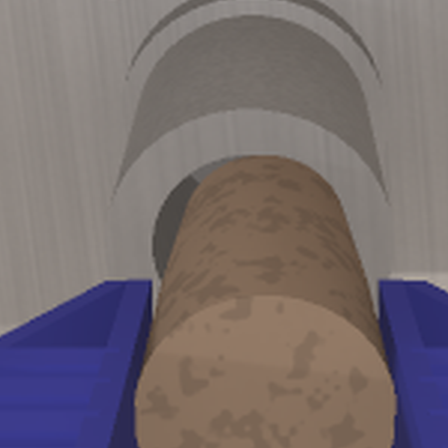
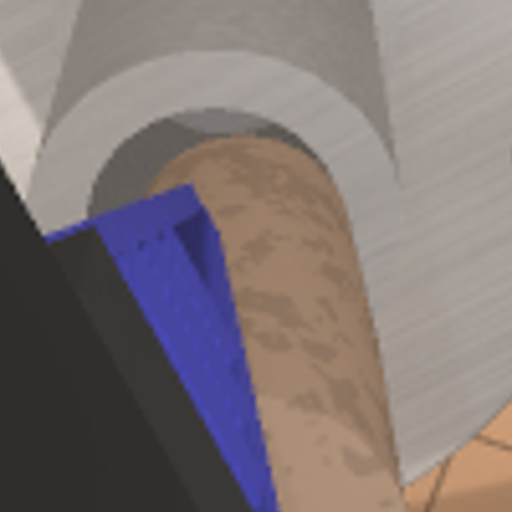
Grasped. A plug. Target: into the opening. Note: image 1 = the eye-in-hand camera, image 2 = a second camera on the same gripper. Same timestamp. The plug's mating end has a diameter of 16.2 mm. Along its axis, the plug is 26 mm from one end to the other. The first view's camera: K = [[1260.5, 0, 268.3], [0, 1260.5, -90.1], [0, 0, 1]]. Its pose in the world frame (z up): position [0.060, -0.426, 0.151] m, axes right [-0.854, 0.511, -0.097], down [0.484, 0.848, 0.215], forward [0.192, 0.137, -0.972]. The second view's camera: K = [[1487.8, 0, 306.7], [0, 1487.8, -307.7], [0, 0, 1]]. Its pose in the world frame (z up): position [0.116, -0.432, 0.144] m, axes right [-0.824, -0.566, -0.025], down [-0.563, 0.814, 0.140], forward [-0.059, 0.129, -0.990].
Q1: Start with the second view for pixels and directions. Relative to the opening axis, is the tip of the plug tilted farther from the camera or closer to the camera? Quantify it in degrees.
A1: 0 deg
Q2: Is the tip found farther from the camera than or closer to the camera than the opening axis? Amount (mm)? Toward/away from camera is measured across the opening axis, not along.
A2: 0 mm
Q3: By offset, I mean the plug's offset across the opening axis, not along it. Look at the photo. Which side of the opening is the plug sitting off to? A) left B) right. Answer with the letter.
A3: B
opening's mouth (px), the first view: x=249, y=246
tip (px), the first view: x=264, y=231
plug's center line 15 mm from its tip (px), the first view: x=264, y=324
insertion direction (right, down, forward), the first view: [0.00, -0.21, 0.98]
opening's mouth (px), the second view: x=214, y=224
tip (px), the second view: x=242, y=232
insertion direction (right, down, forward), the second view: [-0.03, -0.23, 0.97]
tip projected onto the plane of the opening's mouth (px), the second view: x=242, y=231
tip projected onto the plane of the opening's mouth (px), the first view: x=264, y=230
